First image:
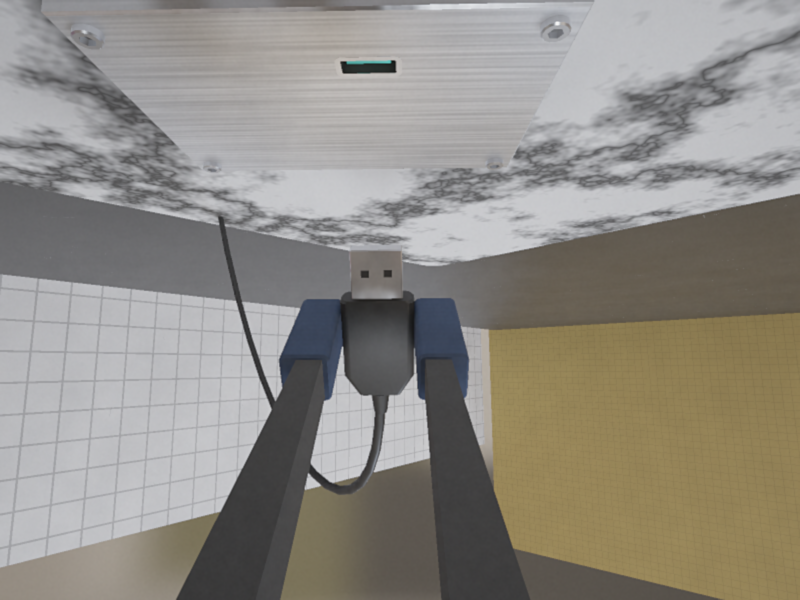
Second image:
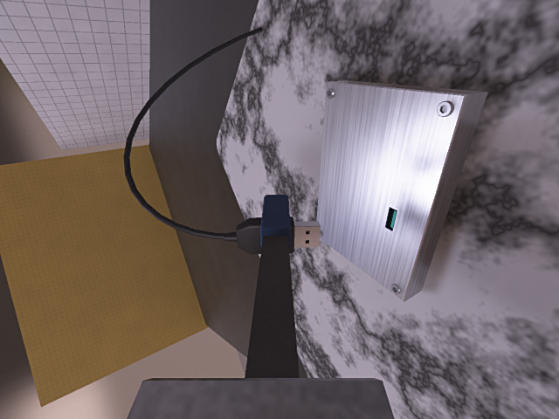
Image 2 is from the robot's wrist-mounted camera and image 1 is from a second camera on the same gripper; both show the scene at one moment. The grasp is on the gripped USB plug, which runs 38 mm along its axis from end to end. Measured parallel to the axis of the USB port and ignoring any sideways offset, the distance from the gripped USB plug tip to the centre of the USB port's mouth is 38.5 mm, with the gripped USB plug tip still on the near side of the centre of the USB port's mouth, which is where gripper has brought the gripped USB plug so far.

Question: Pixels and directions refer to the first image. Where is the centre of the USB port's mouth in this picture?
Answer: (368, 67)
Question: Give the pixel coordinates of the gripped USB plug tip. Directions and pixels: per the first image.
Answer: (375, 247)
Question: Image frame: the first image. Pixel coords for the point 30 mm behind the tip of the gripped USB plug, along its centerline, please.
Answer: (379, 362)
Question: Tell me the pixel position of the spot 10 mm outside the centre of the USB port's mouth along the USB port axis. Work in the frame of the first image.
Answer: (368, 109)
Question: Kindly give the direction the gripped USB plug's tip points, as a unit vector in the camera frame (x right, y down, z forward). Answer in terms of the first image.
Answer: [-0.02, -0.93, -0.35]
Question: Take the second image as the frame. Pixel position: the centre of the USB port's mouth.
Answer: (391, 219)
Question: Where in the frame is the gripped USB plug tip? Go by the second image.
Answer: (318, 234)
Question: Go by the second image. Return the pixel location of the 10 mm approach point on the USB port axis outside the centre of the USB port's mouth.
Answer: (377, 224)
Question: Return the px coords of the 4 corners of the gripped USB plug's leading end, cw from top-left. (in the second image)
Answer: (318, 220), (320, 225), (318, 247), (317, 241)
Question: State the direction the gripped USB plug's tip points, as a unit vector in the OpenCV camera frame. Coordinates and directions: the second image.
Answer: [1.00, -0.03, 0.04]
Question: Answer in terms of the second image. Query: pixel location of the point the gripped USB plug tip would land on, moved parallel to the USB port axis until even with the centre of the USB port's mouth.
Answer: (374, 212)
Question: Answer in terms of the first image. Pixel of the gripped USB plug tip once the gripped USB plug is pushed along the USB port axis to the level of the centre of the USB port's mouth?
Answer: (375, 92)
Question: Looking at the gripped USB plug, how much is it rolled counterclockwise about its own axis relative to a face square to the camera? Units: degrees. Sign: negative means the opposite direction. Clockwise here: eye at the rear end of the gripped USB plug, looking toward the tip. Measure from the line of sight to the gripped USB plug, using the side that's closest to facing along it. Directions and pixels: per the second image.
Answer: -35
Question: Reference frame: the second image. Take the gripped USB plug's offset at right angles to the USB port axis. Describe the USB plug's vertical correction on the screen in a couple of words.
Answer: Move it down
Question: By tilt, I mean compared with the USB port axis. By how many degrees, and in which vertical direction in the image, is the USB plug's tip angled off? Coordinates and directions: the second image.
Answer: 20° down
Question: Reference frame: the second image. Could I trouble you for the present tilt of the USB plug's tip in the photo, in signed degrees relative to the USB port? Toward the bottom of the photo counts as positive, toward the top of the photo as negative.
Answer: +20°
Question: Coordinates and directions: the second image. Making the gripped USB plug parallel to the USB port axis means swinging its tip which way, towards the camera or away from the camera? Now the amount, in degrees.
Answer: away, 22°
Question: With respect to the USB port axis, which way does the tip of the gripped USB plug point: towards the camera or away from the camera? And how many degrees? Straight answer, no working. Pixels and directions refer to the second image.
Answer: towards, 22°
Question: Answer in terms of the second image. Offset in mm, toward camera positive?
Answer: -8.2 mm
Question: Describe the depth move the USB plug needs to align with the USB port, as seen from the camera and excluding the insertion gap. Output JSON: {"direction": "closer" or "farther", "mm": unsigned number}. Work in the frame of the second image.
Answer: {"direction": "closer", "mm": 8.2}
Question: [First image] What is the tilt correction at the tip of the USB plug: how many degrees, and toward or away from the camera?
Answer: 29° away from the camera
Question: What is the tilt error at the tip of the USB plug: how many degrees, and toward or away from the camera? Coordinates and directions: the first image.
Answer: 29° toward the camera
